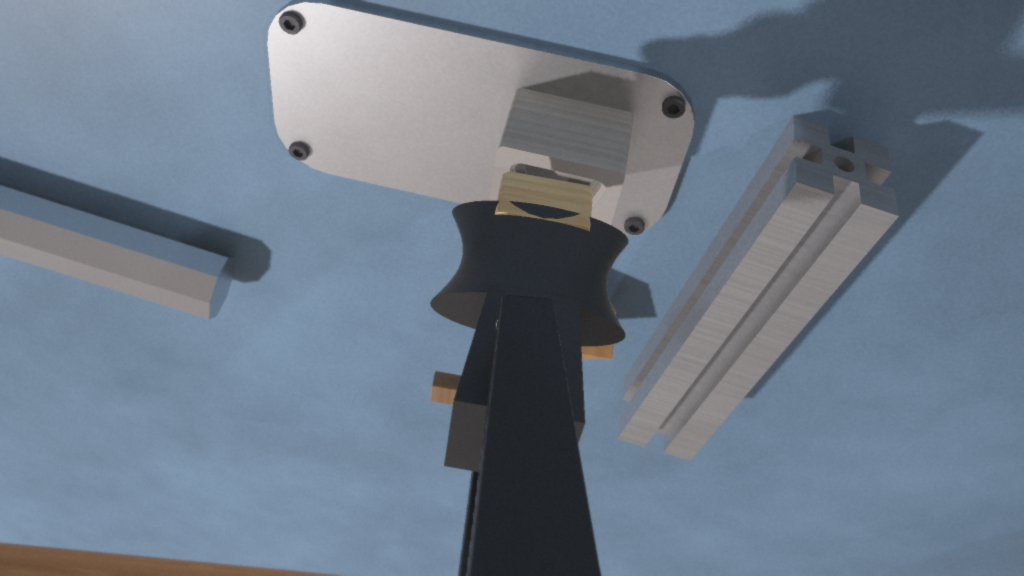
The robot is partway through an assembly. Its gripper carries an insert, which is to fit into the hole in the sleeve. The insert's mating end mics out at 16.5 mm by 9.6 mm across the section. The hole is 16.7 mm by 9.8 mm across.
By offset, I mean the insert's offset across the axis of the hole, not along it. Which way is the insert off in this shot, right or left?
It's off to the left.

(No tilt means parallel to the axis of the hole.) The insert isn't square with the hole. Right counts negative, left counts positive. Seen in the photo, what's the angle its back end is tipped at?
-4°

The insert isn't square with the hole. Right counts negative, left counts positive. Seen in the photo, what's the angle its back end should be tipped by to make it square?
4°

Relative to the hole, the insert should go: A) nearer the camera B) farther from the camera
B

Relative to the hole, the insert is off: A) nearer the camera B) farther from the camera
A

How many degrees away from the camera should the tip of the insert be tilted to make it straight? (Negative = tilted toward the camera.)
-2°

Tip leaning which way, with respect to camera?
Away from the camera.

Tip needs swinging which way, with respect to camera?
Toward the camera.
